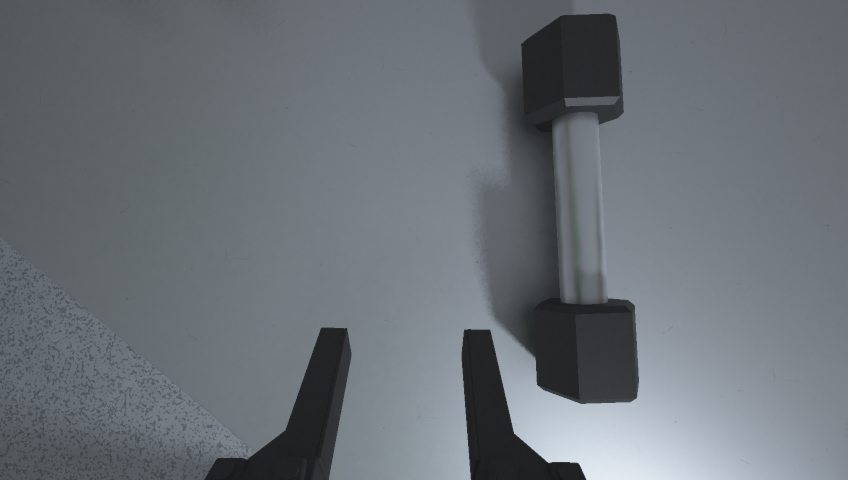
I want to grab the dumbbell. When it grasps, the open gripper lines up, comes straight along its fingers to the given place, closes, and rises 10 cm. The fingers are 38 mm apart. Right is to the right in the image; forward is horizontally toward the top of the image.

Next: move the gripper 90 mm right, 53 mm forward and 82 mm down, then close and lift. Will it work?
Yes

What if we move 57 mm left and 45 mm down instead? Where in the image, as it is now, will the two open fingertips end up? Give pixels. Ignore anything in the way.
(242, 319) and (326, 320)

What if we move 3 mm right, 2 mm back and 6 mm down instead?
(362, 342) and (470, 343)
